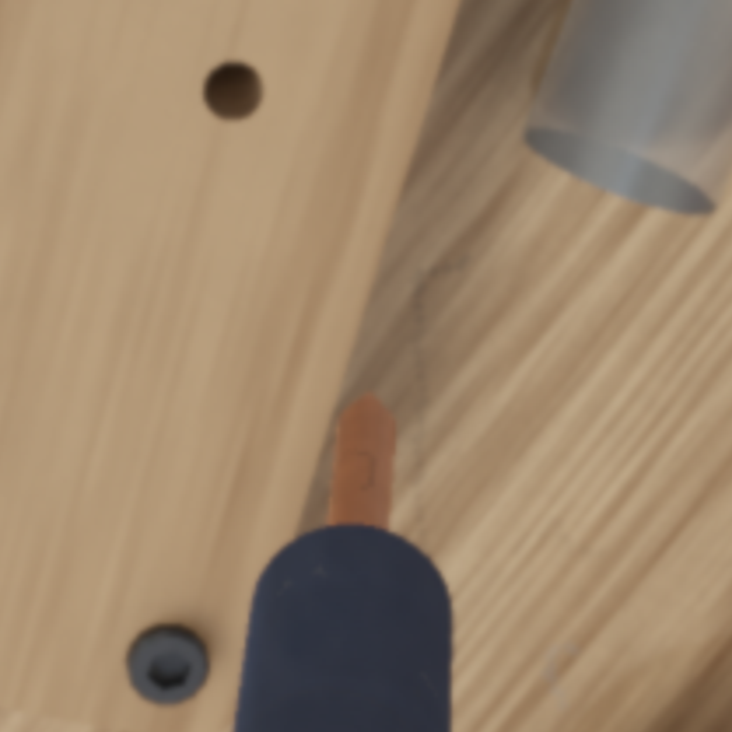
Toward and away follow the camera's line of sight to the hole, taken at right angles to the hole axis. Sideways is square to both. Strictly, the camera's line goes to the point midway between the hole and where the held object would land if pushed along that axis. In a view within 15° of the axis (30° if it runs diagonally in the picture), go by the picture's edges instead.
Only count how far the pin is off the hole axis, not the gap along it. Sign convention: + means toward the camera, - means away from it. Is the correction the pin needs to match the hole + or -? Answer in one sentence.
The correction is +.

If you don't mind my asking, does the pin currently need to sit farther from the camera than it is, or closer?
closer

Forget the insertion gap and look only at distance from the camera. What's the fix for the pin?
Move it toward the camera.

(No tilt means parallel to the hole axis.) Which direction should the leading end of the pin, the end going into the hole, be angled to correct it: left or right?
left

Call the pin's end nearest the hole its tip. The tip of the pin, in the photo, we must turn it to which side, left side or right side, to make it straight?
left

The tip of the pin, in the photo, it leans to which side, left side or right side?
right
